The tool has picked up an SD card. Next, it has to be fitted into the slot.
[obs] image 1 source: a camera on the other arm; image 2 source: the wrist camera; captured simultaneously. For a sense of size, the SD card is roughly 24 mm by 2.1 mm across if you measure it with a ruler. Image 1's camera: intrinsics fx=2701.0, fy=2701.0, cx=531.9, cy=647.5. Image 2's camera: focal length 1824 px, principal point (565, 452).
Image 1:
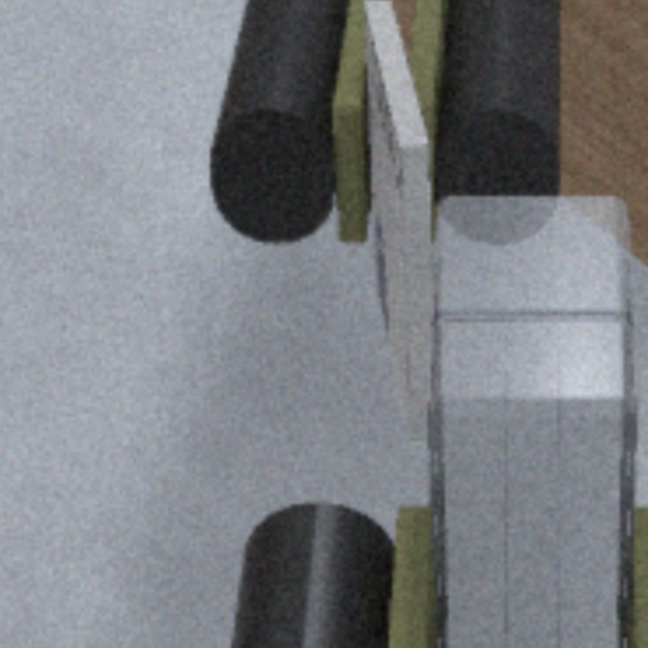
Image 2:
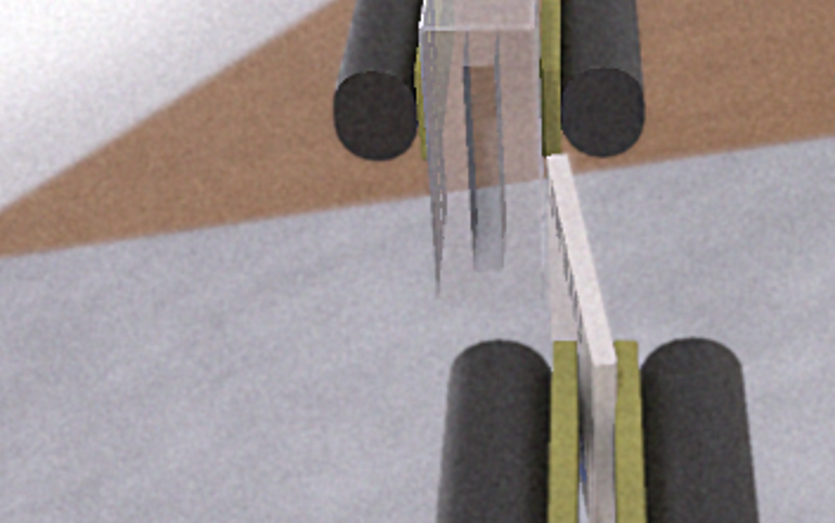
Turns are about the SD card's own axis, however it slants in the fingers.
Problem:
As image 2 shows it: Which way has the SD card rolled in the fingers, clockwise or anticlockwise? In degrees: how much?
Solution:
0°
